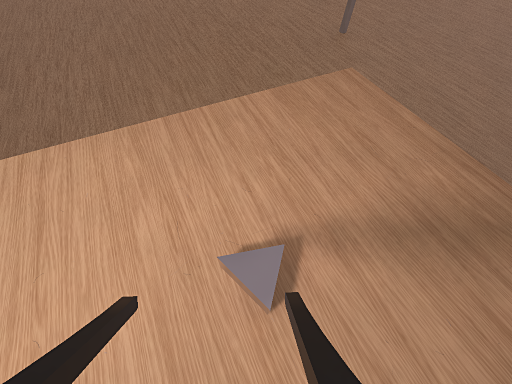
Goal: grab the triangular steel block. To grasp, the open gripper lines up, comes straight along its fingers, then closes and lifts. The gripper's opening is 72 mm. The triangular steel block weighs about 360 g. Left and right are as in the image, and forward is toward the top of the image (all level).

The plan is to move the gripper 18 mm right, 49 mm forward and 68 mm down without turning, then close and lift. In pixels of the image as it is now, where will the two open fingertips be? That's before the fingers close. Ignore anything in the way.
(208, 250) and (291, 249)

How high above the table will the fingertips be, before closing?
34 mm

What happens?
The fingers miss it, and close on air.
